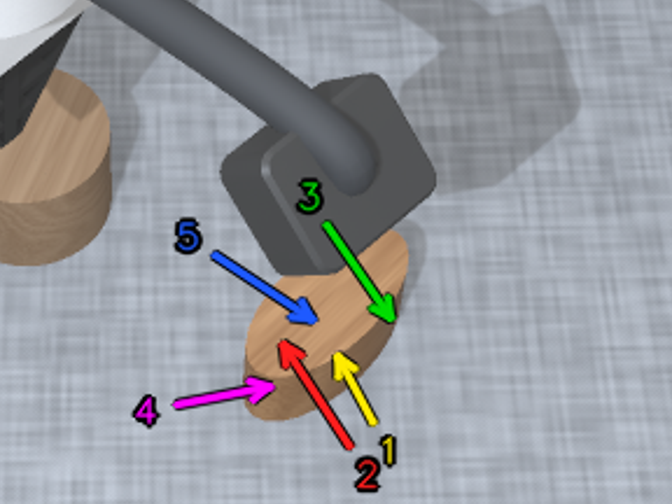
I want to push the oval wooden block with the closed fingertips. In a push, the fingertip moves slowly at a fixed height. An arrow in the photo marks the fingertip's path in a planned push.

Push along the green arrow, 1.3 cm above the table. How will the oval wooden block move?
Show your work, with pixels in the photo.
The push goes from [326, 224] to [390, 318].
In the photo, it goes mostly down.
The center of mass is at [325, 323]. Projected to the push's height, it's at [324, 328].
The push's line passes right of the center of mass.
Pushing down, right of the center of mass, turns it clockwise.
Answer: It slides, and turns clockwise by about 40° (seen from above).
